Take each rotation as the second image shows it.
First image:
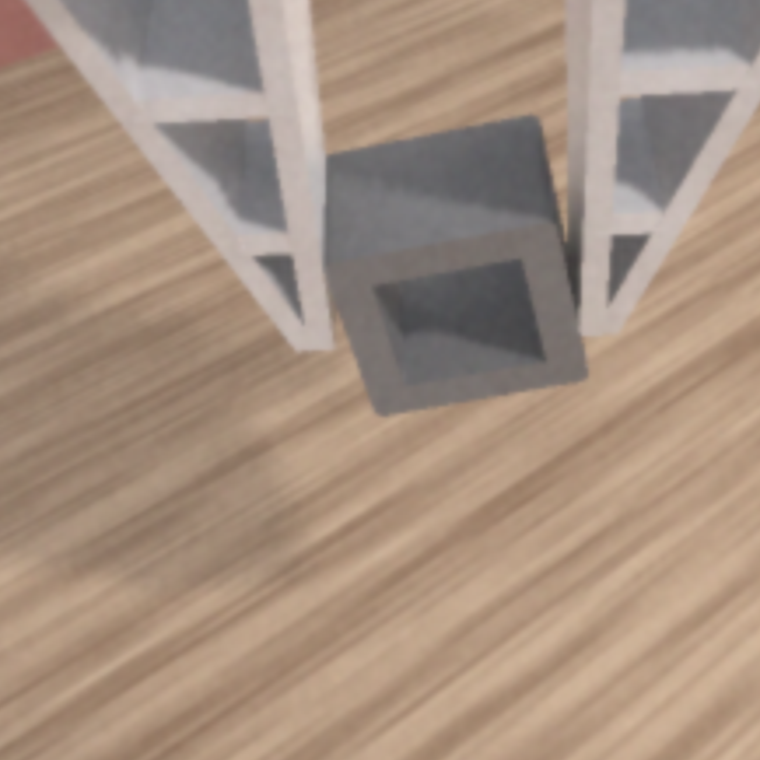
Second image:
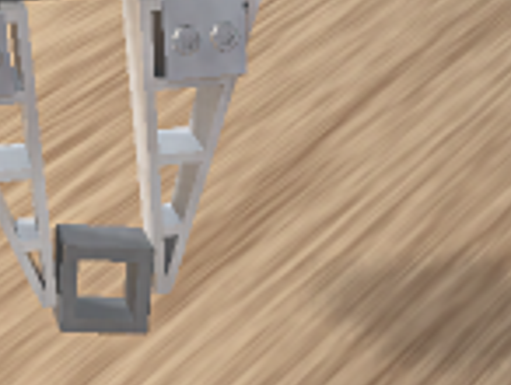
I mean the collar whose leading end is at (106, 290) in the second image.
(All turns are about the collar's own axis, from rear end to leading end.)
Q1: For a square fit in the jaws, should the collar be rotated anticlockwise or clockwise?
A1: Anticlockwise
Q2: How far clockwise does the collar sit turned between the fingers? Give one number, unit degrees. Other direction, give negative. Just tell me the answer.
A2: +9.2
